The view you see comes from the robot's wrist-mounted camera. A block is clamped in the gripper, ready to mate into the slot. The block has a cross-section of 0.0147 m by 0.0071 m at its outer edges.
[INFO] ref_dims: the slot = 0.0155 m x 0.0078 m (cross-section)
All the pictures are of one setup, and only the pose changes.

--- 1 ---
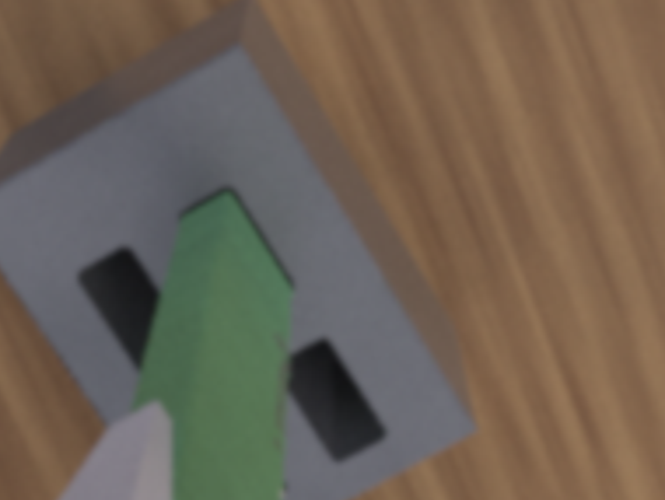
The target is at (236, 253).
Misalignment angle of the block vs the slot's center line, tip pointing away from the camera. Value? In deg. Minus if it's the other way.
0
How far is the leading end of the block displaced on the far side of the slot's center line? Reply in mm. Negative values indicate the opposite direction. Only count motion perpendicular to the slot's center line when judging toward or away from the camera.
0.0

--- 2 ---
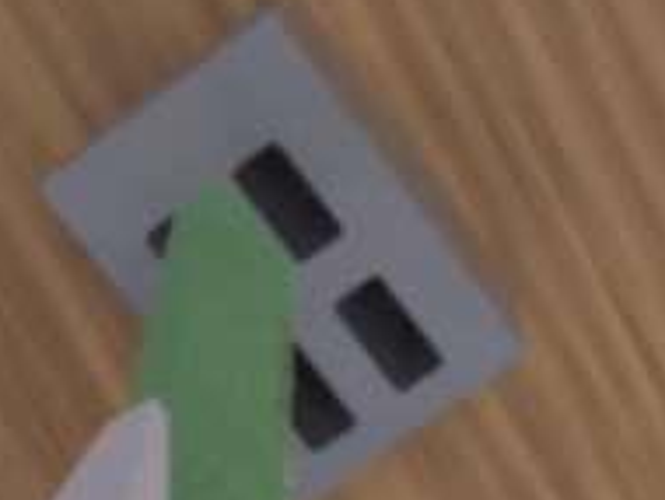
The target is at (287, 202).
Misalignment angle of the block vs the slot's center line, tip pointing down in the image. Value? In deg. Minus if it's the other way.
-5
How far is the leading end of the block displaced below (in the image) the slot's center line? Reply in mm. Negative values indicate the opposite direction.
-0.1

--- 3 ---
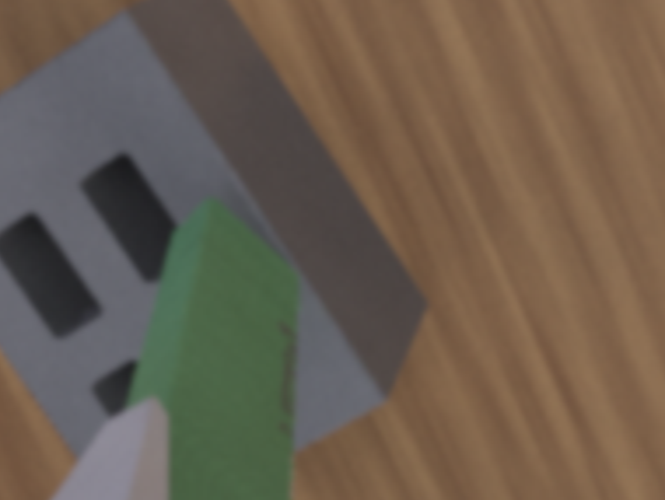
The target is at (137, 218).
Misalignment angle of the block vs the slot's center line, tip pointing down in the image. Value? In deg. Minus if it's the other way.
0
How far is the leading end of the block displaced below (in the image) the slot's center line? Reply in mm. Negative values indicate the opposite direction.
3.2

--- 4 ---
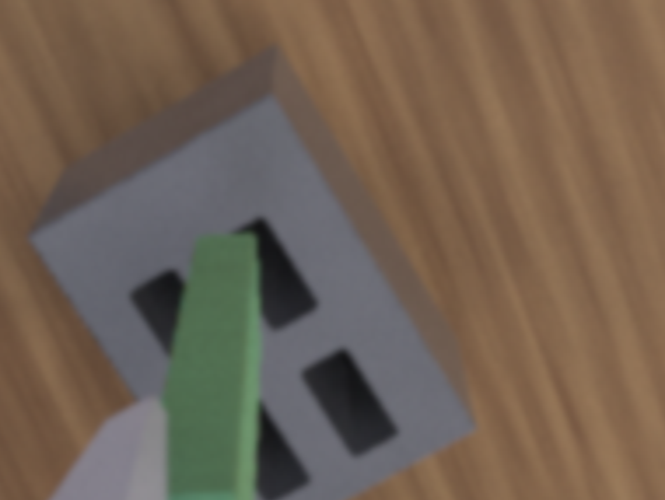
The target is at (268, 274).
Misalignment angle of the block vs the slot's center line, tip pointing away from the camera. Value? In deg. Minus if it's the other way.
4
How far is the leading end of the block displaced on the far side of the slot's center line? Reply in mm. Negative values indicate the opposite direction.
-6.9

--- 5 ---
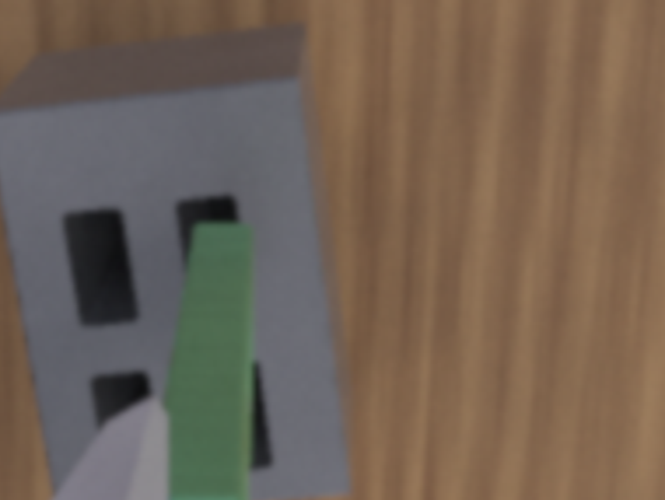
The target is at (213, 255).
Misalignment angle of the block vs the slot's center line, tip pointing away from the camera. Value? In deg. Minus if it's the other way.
4
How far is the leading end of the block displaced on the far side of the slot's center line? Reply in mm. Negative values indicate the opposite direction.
-0.9

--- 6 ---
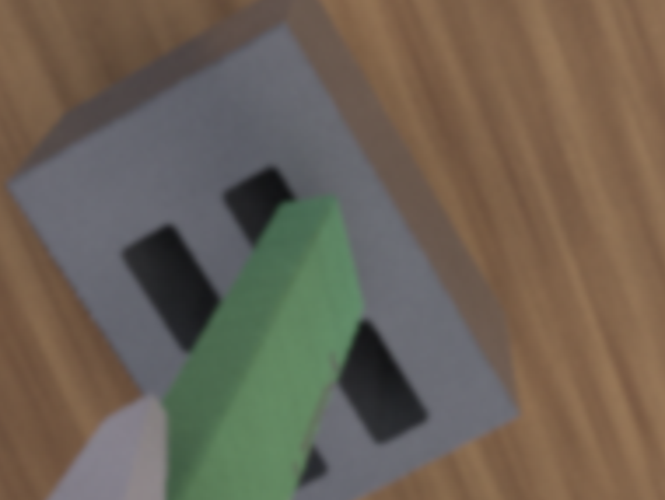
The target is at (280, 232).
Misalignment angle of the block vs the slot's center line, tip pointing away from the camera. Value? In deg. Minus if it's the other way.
-1
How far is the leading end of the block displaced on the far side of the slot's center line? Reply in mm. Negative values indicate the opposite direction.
1.2

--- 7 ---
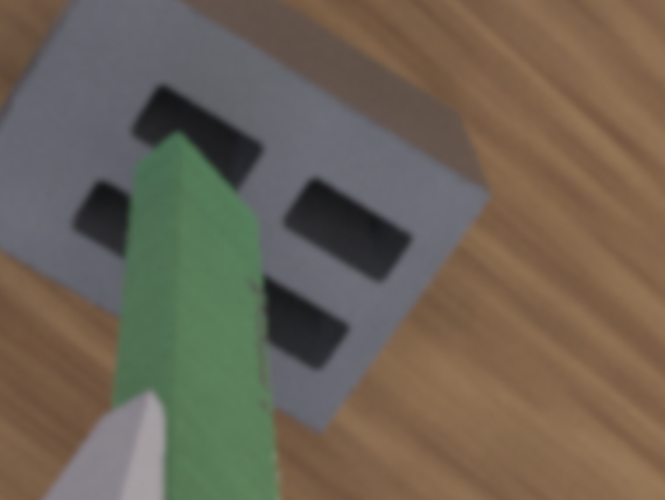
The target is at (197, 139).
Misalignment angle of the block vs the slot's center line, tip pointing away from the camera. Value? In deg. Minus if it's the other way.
-3
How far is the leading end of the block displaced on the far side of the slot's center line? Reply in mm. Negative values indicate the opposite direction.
3.0
